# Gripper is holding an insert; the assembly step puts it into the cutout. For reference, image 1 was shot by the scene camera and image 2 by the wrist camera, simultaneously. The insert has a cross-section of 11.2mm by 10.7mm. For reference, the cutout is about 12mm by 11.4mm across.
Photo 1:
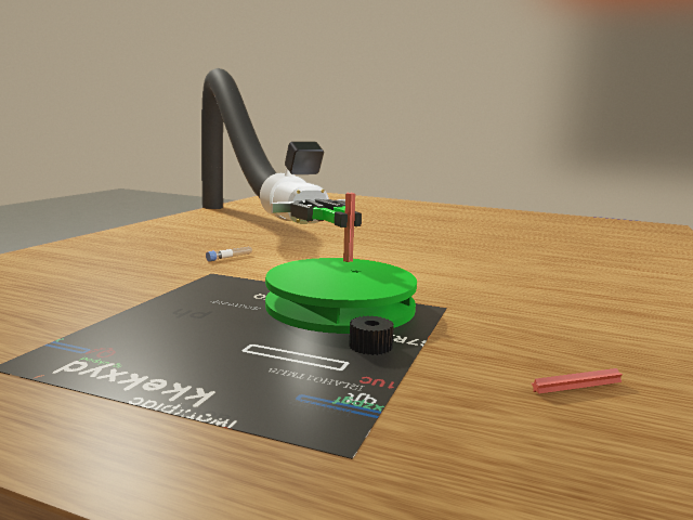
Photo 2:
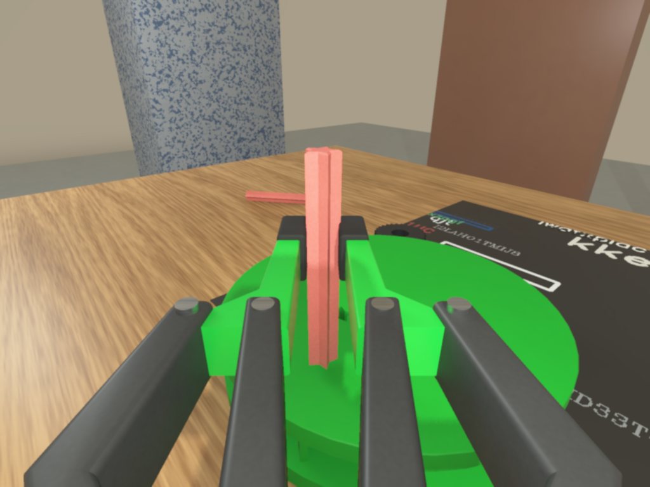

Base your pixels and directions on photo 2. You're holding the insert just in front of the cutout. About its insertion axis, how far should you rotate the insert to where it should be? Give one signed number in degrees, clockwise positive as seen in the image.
-9°
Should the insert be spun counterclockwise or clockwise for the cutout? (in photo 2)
Counterclockwise
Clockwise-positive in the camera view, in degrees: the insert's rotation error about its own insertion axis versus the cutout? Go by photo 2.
9°
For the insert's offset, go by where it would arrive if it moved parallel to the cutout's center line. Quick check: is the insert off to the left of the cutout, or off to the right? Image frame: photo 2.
It's off to the left.
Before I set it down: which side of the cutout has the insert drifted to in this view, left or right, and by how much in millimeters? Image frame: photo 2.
Left, 7 millimeters
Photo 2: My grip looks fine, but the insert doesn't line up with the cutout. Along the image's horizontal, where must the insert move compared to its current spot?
To the right of it.
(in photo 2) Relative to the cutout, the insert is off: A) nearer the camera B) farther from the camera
A
